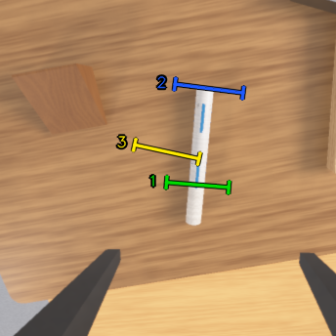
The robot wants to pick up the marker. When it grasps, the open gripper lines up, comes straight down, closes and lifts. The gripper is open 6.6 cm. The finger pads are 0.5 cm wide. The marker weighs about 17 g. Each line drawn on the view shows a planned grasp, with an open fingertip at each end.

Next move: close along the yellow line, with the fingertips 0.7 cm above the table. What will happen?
A finger hits the marker on the way in.
